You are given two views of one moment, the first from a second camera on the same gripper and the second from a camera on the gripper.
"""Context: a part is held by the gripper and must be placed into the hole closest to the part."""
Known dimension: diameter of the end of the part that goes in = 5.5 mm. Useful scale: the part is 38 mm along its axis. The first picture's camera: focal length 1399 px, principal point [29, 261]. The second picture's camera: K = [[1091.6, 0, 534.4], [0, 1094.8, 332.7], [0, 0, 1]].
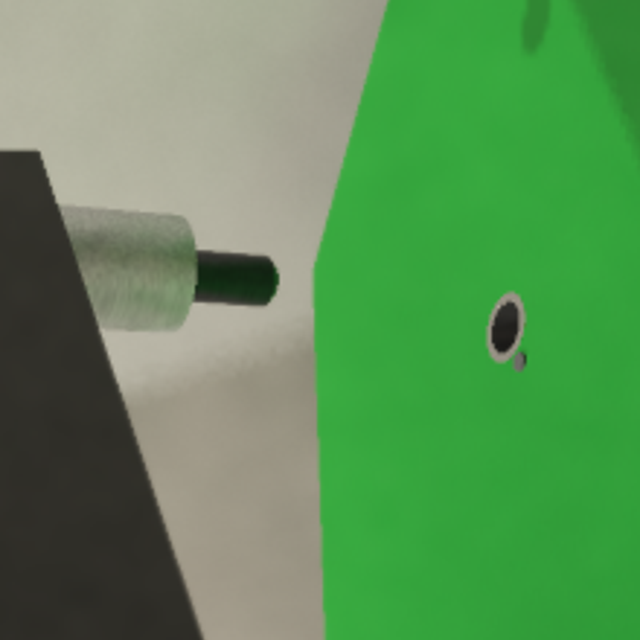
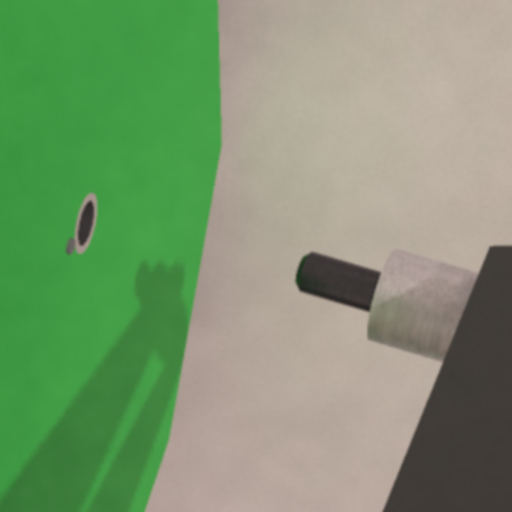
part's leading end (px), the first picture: [270, 281]
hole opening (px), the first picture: [505, 327]
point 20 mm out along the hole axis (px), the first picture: [332, 294]
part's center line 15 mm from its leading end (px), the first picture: [137, 271]
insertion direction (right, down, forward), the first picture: [0.97, 0.18, 0.16]
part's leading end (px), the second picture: [300, 269]
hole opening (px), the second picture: [85, 223]
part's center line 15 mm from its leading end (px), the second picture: [412, 303]
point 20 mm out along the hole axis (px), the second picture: [246, 258]
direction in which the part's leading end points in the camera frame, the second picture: [-0.96, -0.28, 0.02]
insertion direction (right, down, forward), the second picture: [-0.97, -0.21, -0.12]
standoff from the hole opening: 27 mm
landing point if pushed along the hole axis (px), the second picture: [86, 222]
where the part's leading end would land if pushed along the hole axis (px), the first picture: [505, 326]
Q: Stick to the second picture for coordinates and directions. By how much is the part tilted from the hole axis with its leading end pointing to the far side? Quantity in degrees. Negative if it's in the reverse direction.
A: 8
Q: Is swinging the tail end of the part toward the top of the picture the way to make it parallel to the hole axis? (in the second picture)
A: yes
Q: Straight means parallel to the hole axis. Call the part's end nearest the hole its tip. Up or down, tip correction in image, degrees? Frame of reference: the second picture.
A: Down 4°
